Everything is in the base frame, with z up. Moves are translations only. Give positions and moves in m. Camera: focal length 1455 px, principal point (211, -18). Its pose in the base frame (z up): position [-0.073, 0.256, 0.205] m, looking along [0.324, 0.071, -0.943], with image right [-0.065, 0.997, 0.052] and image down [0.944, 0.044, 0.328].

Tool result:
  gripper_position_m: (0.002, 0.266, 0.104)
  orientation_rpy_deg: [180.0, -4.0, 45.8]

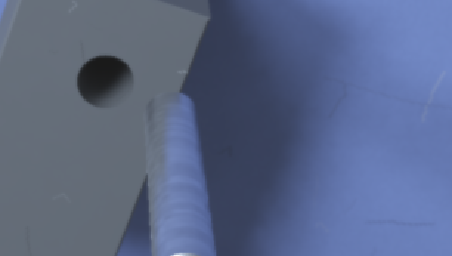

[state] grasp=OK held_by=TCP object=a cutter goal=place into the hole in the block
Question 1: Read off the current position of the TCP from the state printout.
(0.002, 0.266, 0.104)
